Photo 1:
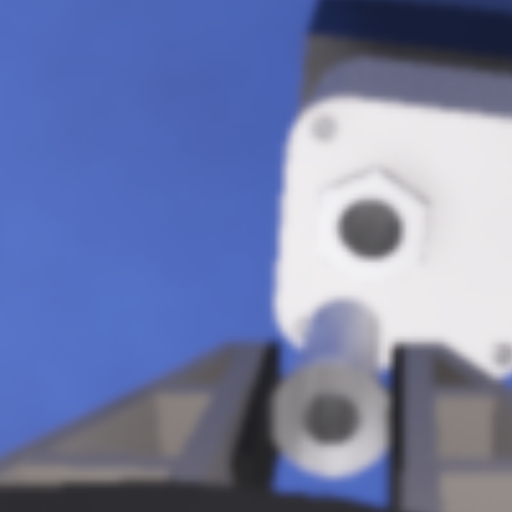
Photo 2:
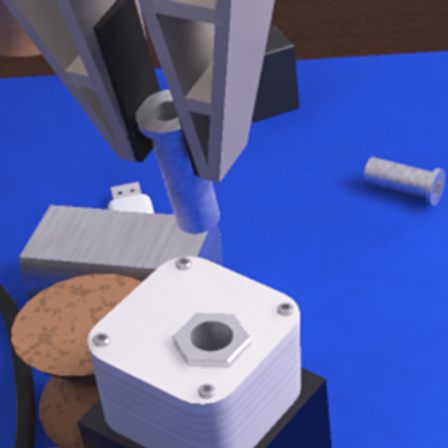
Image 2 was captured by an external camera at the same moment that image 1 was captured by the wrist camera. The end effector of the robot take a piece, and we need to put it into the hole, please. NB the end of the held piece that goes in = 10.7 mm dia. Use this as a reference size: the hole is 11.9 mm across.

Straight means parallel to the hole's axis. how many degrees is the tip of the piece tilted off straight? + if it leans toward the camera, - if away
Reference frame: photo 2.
-3.8°
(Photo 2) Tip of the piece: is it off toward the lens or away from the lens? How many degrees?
Away from the lens, 3.8°
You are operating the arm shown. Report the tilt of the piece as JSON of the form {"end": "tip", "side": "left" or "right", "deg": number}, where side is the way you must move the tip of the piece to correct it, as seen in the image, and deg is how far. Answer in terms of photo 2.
{"end": "tip", "side": "left", "deg": 7.6}
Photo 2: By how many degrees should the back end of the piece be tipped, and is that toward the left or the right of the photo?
7.6°, toward the right.
